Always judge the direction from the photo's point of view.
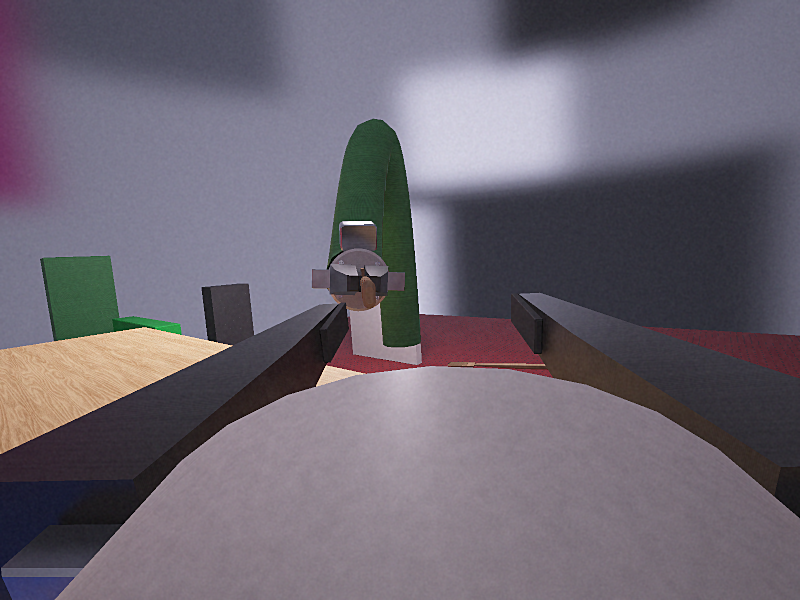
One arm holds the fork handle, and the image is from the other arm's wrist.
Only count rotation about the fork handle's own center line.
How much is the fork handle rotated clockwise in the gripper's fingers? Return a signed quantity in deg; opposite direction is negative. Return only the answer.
-4
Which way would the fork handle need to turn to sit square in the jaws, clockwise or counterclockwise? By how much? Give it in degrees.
clockwise, 4°
